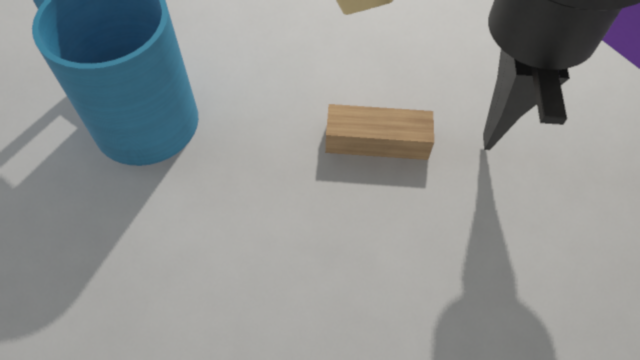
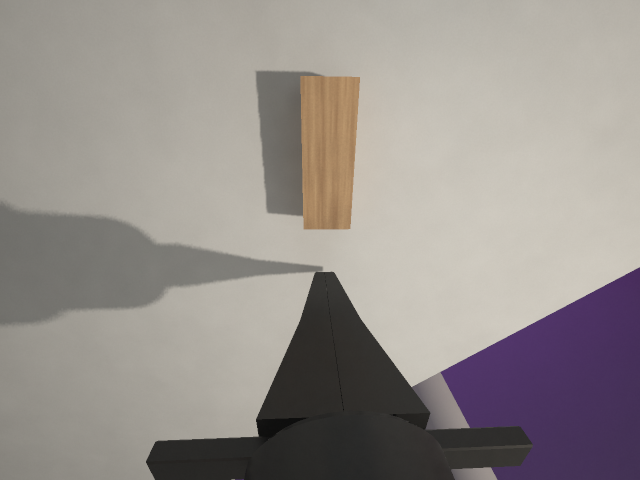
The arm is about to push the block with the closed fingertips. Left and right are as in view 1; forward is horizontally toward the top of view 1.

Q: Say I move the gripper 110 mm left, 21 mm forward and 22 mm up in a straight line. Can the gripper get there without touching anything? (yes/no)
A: no
